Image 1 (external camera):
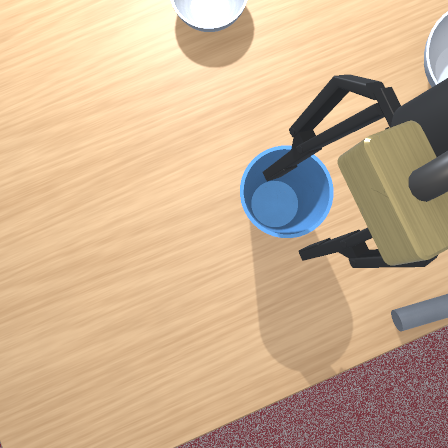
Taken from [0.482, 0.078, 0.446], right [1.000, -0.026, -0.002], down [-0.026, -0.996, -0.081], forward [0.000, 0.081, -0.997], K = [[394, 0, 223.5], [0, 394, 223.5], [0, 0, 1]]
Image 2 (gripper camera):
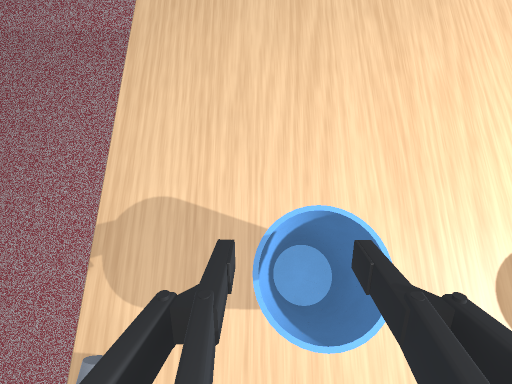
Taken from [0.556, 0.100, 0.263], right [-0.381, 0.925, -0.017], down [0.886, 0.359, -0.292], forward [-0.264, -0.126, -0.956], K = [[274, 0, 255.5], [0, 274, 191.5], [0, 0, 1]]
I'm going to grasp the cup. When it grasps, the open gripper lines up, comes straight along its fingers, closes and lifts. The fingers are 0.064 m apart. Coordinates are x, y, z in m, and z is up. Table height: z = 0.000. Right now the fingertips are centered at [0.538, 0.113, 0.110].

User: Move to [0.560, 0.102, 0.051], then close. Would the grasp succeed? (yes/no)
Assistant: no
